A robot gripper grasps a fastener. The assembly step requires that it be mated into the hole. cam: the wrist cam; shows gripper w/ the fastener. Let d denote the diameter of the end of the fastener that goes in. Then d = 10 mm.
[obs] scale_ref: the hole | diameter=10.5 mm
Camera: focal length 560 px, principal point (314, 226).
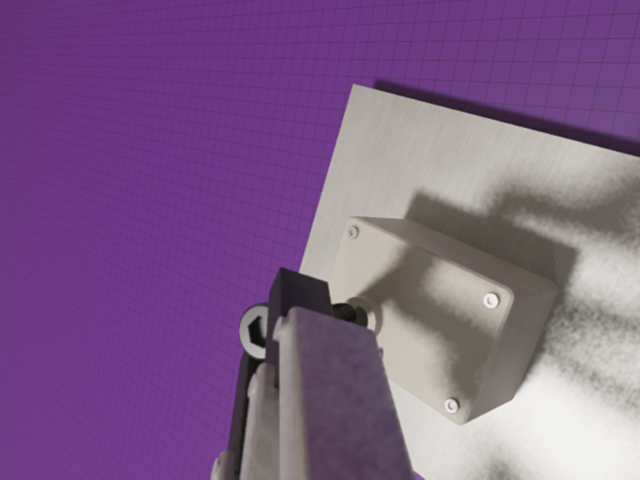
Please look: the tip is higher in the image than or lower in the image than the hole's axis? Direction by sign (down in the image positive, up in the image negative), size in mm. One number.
-1.9

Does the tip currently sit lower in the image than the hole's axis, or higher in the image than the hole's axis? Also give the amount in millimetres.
Higher, 1.9 mm

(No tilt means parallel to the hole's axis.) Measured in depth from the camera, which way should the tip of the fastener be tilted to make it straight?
Toward the camera

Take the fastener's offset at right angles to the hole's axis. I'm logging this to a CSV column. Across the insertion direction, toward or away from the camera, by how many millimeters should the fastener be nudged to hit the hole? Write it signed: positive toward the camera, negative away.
1.8
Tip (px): (344, 316)
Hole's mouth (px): (356, 320)
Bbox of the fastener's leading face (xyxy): [331, 302, 356, 330]
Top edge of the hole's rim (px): (354, 305)
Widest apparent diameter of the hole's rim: 30 px
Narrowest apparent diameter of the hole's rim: 23 px
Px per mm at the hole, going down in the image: 2.9
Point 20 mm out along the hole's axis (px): (318, 326)
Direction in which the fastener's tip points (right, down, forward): [0.45, 0.07, 0.89]
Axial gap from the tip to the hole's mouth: 4.2 mm
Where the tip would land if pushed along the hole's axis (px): (351, 315)
